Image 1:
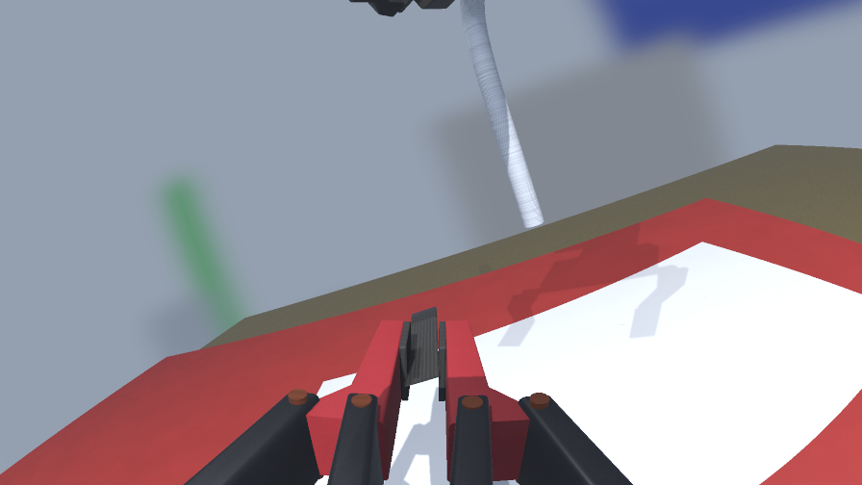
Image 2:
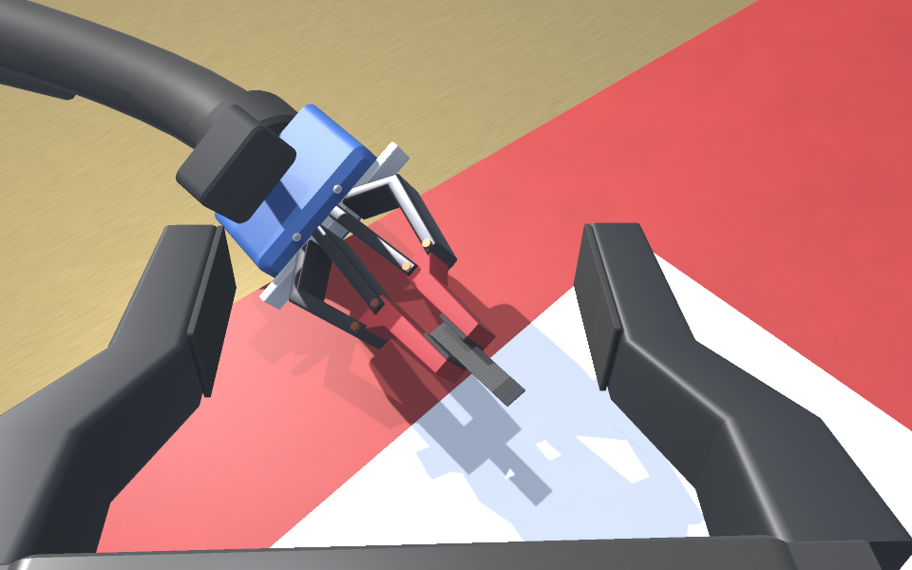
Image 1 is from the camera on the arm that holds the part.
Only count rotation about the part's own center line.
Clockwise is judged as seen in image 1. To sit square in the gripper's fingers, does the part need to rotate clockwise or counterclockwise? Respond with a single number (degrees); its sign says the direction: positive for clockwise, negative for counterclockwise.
20
